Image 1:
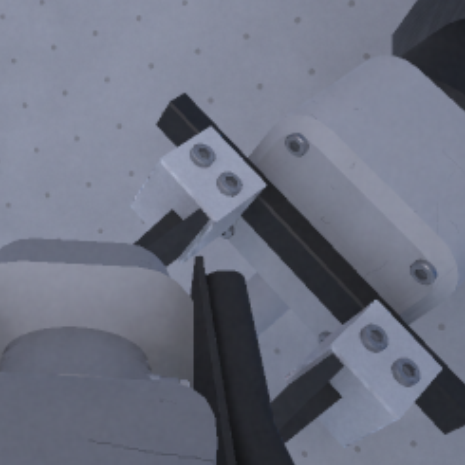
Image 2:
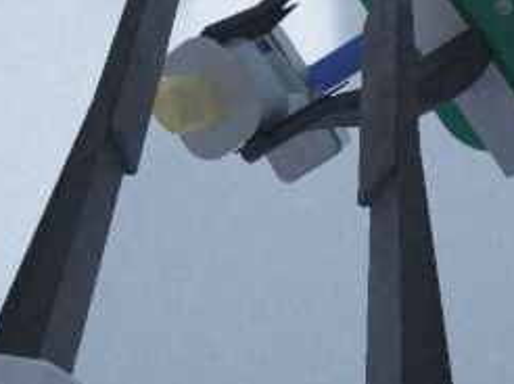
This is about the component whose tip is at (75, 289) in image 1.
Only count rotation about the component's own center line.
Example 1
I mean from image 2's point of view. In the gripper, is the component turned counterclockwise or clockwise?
Counterclockwise
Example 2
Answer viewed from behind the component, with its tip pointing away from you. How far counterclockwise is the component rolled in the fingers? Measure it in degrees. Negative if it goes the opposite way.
-3
